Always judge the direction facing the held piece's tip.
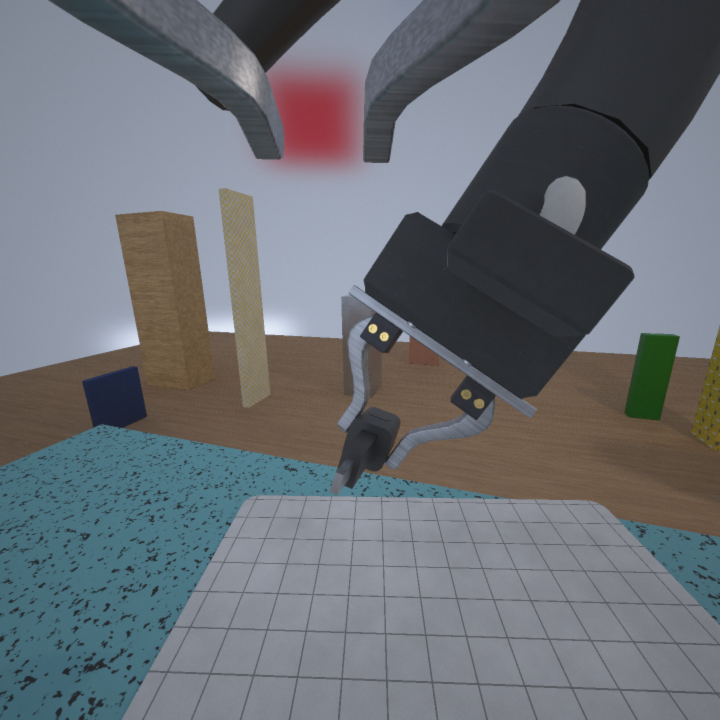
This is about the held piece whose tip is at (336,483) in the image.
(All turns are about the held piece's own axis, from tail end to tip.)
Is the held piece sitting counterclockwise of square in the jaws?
yes
